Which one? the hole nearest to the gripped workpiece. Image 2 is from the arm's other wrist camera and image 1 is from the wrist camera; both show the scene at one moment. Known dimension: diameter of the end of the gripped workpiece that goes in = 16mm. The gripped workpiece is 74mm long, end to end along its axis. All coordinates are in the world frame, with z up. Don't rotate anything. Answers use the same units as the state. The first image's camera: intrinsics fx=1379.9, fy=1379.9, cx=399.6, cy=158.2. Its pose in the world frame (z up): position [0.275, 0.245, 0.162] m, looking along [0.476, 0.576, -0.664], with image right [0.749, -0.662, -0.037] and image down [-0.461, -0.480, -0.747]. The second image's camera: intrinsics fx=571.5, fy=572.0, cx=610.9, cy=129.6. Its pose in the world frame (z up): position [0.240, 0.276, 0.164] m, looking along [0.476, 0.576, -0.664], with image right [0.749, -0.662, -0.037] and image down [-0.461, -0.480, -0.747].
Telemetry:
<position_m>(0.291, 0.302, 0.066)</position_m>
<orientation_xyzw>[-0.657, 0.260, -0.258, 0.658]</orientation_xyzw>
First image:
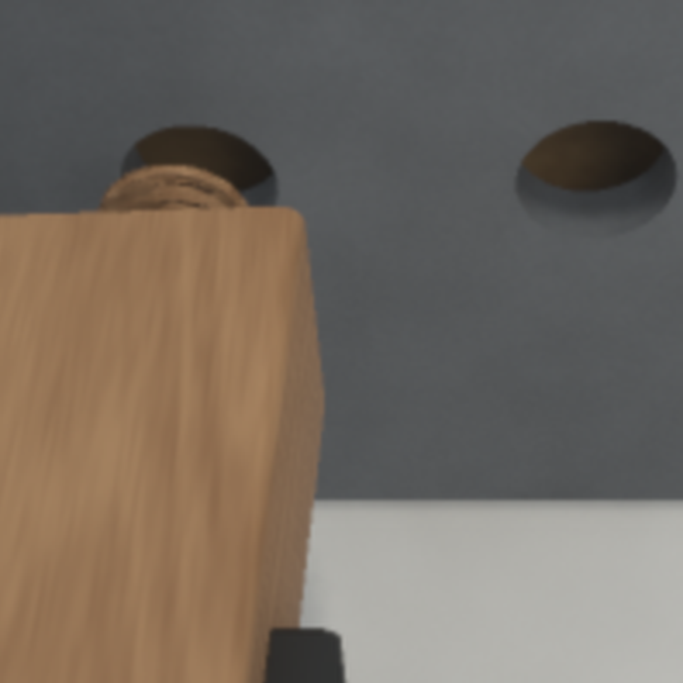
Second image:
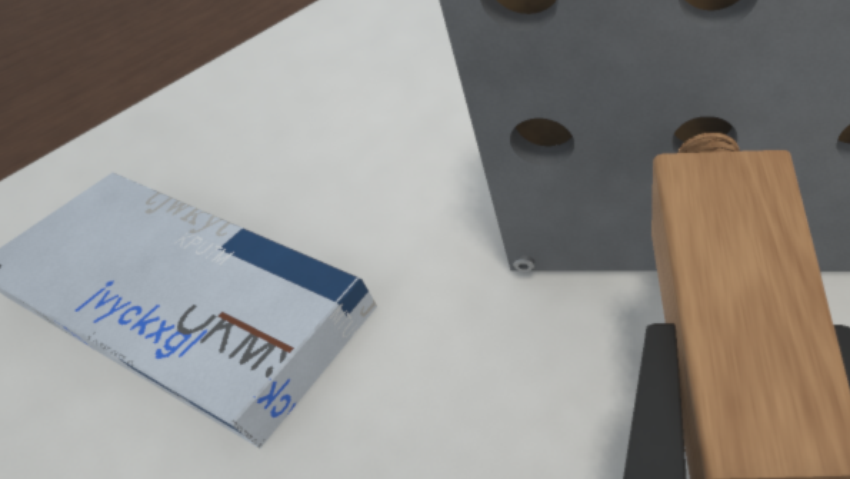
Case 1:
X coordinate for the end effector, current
0.291 m
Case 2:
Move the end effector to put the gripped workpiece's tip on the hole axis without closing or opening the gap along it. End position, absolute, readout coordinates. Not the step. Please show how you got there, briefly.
Now at (0.291, 0.302, 0.066)
Move by (0.000, 0.000, -0.004)
x: 0.291 + 0.000 = 0.291
y: 0.302 + 0.000 = 0.302
z: 0.066 - 0.004 = 0.062
Answer: (0.291, 0.302, 0.062)
